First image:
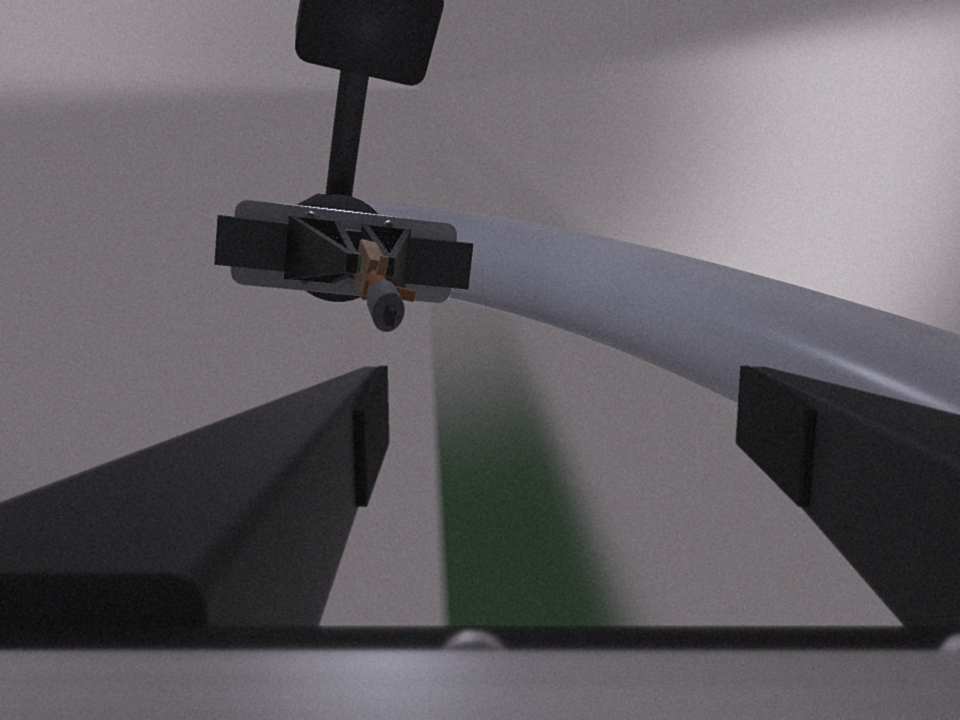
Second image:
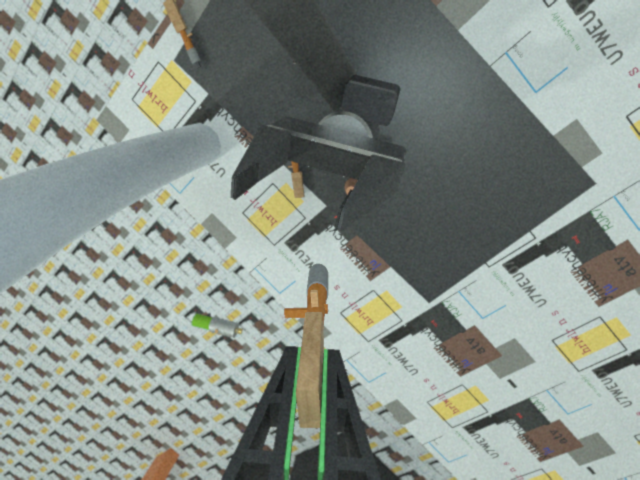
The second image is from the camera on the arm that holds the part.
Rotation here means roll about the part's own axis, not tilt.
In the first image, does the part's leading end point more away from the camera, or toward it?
toward
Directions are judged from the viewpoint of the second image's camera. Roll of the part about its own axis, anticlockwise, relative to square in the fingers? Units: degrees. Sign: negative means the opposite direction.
+7
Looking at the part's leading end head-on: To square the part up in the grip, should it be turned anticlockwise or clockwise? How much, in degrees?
anticlockwise, 7 deg
